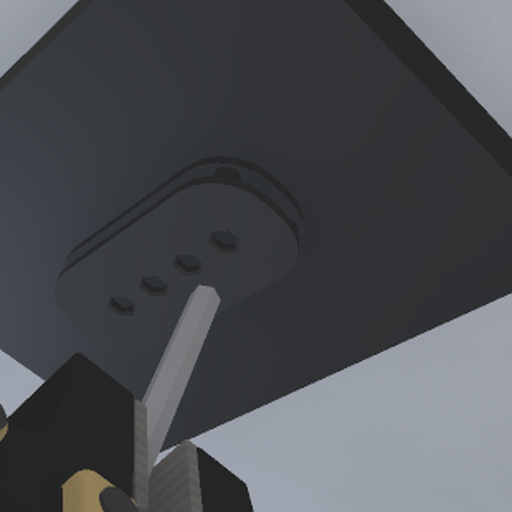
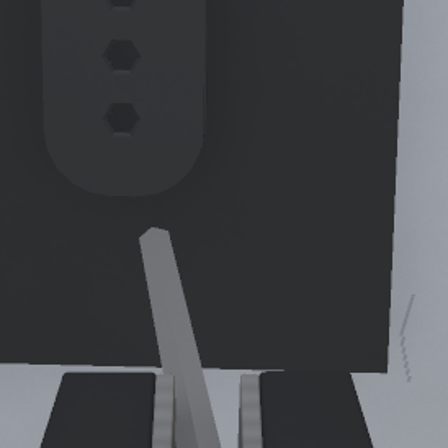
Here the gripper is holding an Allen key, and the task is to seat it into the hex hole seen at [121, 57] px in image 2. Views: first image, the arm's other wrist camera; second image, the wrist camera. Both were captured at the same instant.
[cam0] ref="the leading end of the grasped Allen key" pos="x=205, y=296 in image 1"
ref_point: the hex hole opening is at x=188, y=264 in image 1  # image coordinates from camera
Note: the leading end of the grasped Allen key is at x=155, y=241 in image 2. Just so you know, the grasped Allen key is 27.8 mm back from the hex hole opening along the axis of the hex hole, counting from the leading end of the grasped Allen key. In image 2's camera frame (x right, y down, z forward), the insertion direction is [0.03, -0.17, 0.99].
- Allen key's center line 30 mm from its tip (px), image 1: x=155, y=414
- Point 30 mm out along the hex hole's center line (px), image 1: x=147, y=388
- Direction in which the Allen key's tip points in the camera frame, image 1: [0.21, -0.49, 0.84]
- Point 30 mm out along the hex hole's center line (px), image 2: x=88, y=71
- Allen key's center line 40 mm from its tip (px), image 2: x=192, y=418
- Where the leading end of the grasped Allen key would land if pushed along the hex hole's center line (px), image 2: x=173, y=198
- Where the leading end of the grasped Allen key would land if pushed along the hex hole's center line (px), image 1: x=240, y=179
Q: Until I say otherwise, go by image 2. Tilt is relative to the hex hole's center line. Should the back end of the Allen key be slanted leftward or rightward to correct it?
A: It should be slanted leftward.
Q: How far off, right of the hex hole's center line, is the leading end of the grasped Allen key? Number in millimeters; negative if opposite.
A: 8.2
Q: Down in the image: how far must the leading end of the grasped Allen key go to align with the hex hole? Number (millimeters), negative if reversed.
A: -23.2
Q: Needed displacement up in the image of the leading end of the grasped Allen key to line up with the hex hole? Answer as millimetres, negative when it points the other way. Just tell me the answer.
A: 23.2
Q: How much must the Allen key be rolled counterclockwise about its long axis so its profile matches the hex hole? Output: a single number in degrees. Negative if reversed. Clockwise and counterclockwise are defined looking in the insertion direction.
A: 18
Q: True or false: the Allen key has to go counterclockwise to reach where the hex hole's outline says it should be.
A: True.
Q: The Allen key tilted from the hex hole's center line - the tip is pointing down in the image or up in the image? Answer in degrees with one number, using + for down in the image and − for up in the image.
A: -12
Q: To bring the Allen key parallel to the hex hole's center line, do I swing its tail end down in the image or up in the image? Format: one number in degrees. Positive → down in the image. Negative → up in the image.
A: -12
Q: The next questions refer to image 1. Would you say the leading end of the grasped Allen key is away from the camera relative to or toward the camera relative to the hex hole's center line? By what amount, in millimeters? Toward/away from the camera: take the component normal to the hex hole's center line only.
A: Toward, 24.2 mm
